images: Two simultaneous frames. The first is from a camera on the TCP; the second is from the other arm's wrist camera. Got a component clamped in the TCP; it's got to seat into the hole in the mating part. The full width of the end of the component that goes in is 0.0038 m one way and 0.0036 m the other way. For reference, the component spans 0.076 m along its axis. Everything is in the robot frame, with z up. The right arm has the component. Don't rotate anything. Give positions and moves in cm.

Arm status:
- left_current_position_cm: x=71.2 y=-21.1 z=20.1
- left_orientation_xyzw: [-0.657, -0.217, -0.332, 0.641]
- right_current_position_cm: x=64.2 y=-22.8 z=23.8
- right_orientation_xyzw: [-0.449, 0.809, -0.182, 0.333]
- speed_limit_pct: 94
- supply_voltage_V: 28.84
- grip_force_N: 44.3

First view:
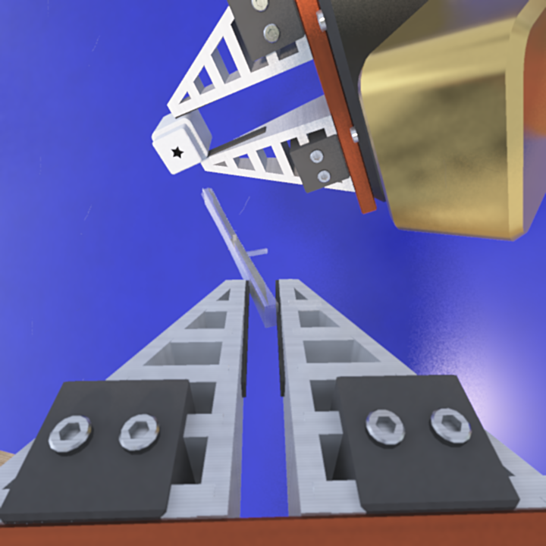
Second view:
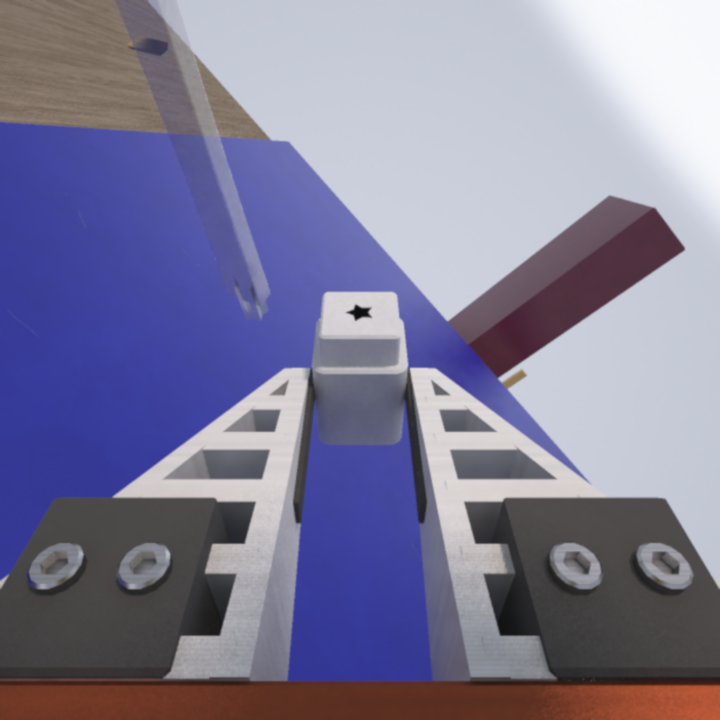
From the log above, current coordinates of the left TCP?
x=71.2 y=-21.1 z=20.1
